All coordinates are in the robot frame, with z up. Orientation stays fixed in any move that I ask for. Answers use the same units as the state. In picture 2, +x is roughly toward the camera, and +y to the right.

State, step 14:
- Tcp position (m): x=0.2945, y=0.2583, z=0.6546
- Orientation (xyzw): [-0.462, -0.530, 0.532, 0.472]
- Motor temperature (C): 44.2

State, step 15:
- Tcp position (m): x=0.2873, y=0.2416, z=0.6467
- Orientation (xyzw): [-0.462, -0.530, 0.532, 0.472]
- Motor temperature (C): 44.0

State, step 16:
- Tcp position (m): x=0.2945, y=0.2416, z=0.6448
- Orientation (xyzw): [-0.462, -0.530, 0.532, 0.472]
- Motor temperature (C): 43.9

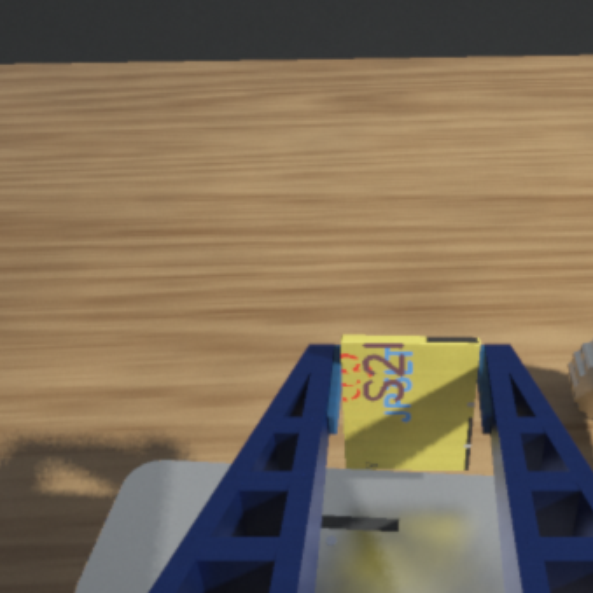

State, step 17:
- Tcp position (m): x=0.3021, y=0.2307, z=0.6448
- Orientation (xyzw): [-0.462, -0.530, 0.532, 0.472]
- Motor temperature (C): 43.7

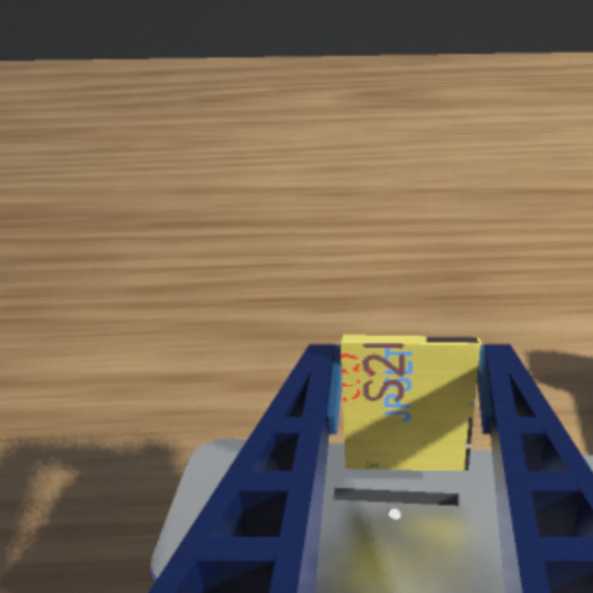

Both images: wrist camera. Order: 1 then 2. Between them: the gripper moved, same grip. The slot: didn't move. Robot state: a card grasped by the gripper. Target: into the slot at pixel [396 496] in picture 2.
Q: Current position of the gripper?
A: x=0.3021, y=0.2307, z=0.6448
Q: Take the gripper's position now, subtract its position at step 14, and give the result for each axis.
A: x=0.0076, y=-0.0276, z=-0.0098
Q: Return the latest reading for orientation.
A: [-0.462, -0.530, 0.532, 0.472]
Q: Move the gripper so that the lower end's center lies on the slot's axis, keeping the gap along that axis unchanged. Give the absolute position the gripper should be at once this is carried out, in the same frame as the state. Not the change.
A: x=0.3040, y=0.2288, z=0.6448
